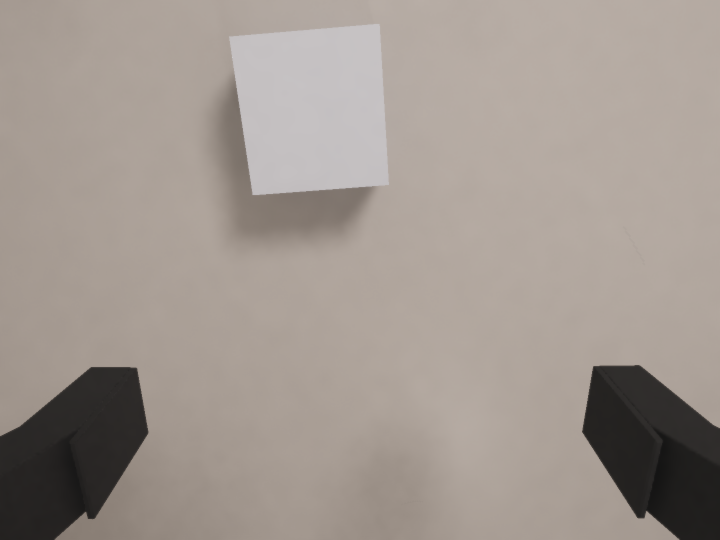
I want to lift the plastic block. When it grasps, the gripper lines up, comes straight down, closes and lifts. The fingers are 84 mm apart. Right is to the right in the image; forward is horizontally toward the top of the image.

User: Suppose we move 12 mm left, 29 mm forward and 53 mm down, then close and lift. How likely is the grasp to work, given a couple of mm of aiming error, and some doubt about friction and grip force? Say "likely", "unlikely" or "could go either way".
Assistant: likely
